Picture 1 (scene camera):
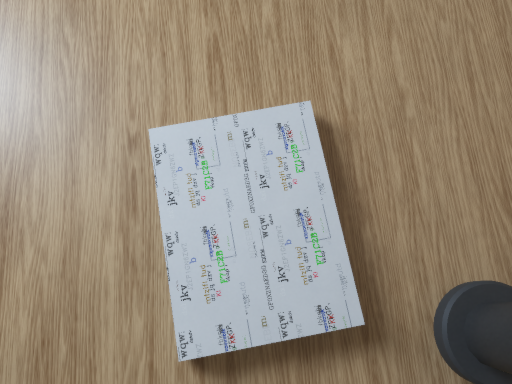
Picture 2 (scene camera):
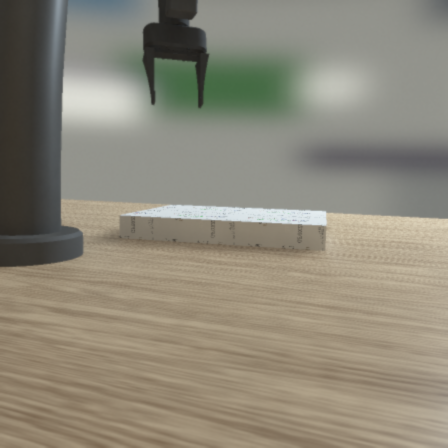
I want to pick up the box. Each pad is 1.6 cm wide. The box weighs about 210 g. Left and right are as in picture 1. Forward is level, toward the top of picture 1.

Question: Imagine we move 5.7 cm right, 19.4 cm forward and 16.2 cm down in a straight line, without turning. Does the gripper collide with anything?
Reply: Yes
